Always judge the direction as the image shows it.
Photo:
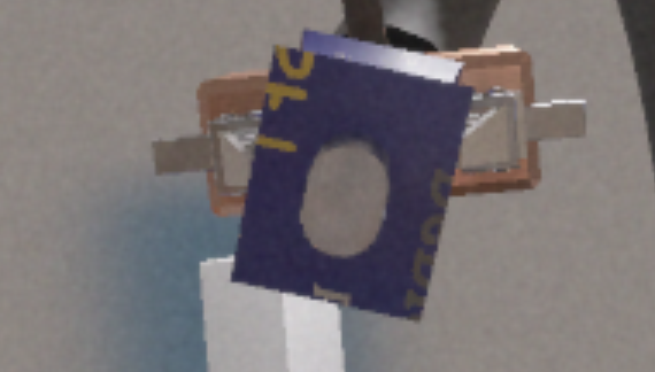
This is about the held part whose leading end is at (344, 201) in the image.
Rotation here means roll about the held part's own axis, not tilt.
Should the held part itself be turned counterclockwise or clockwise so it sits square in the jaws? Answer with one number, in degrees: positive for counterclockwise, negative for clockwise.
+18

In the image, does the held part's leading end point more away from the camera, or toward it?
toward

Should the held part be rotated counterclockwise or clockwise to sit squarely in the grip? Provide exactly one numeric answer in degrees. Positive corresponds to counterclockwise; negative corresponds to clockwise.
+18
